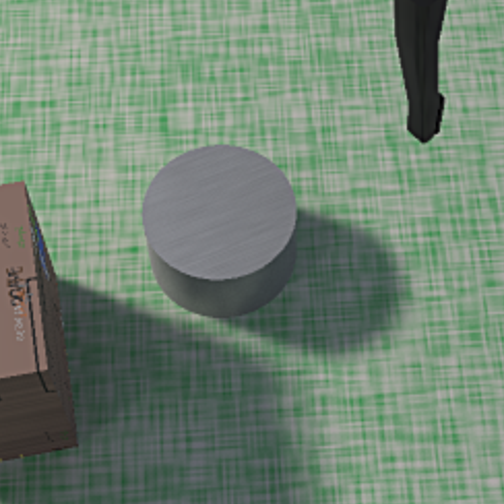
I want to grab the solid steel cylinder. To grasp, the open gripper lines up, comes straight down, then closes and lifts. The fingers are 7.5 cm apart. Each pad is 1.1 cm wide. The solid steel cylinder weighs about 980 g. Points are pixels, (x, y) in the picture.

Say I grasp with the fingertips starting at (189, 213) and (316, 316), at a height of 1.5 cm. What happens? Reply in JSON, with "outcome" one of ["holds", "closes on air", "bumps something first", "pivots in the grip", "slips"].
{"outcome": "bumps something first"}
